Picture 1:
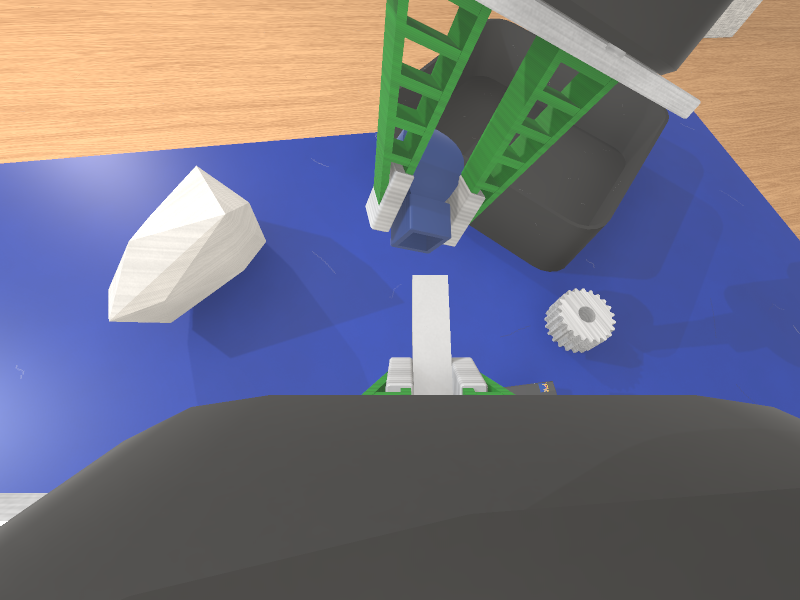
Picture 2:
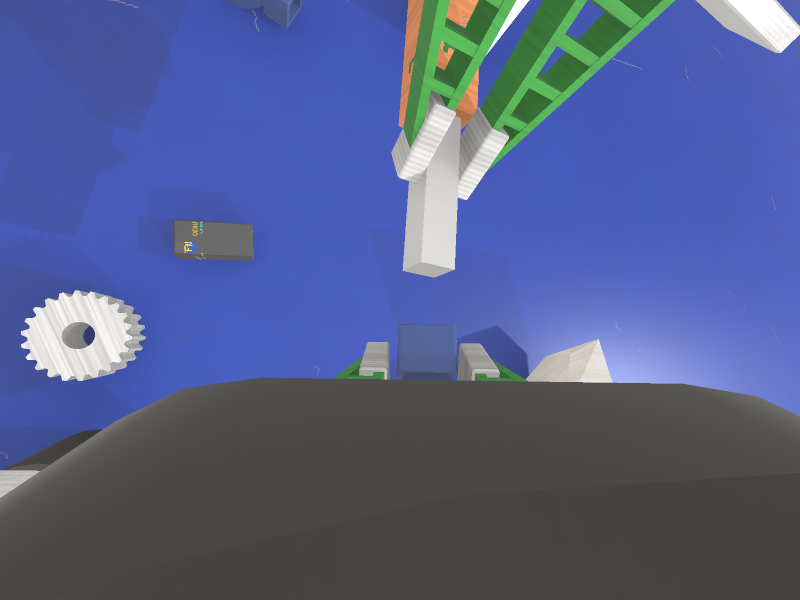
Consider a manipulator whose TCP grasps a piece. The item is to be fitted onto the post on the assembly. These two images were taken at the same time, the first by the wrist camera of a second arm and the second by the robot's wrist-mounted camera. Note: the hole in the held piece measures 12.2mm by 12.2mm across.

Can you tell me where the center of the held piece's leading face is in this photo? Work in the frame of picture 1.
x=420, y=242
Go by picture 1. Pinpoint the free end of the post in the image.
x=429, y=282
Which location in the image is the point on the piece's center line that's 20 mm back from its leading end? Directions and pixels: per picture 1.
x=419, y=193
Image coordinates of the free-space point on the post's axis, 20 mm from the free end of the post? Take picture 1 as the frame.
x=427, y=230
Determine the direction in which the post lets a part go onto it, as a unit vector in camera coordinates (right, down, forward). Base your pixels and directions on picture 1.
[0.00, 0.93, -0.36]
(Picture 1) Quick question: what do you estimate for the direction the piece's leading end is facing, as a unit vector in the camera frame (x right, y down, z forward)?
[0.00, 0.97, -0.26]
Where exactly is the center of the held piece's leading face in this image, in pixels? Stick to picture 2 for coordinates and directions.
x=425, y=330
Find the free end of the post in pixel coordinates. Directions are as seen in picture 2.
x=428, y=270
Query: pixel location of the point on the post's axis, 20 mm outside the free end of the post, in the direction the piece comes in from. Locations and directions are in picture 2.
x=424, y=336
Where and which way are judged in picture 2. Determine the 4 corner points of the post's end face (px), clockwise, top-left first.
x=402, y=270, x=421, y=261, x=454, y=269, x=434, y=277
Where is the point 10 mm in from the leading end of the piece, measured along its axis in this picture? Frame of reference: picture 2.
x=425, y=363
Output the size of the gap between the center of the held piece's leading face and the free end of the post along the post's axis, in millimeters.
18 mm
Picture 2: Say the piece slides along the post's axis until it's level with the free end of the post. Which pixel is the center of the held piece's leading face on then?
x=428, y=274
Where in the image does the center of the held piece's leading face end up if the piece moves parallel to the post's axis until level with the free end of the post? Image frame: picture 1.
x=421, y=287
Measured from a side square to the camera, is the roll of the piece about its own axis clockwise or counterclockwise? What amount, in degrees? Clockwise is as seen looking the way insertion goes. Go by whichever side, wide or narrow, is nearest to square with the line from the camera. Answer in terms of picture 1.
counterclockwise, 29.0°
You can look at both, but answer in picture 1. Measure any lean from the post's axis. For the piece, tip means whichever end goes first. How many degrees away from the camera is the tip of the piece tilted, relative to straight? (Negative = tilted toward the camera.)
6.1°
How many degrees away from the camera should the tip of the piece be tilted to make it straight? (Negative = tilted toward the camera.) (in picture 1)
-6.1°
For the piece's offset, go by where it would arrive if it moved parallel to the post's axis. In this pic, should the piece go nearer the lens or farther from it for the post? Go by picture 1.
Nearer
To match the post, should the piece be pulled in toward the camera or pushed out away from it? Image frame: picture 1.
Pulled in
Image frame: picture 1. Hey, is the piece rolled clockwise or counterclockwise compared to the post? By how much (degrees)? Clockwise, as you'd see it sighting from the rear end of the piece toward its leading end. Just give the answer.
counterclockwise, 26.7°
